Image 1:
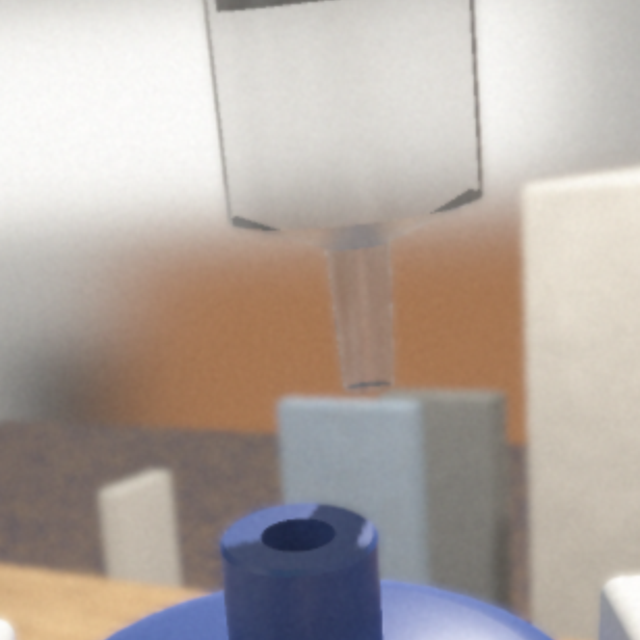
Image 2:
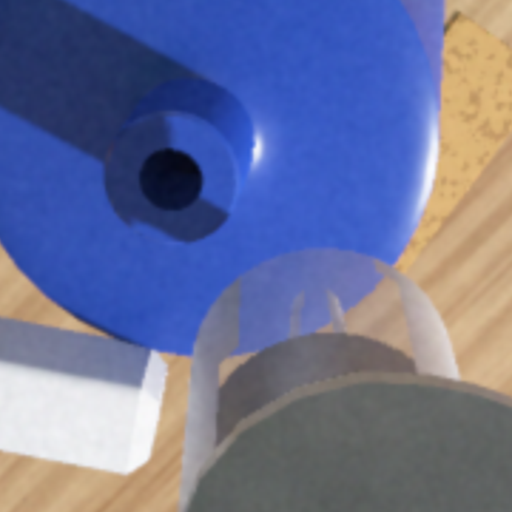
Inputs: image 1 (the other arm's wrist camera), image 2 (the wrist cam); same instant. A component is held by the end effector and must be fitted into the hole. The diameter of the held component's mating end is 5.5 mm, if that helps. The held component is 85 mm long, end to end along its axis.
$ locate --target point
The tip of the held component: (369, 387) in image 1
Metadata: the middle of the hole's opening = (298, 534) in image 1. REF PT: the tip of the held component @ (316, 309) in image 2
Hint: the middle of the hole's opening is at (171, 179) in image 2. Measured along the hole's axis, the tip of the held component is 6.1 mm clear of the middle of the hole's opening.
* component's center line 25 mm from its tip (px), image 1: (344, 86)
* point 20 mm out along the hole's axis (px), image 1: (280, 286)
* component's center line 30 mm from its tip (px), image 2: (328, 445)
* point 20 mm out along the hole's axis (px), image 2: (134, 248)
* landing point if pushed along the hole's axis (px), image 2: (320, 286)
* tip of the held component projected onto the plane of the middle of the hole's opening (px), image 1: (371, 452)

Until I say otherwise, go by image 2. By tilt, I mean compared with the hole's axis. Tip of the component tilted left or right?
Left

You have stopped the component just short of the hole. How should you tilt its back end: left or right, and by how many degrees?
Left, 5°

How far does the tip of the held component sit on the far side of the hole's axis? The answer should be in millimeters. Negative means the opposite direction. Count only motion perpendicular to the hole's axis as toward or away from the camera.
5

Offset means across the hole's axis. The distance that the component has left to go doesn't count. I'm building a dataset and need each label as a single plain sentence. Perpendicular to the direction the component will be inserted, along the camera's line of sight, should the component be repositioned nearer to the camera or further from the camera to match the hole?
It should be repositioned nearer to the camera.

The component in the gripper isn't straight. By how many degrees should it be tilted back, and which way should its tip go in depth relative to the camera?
3°, tip toward the camera

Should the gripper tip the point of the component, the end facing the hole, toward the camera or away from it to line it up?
Toward the camera
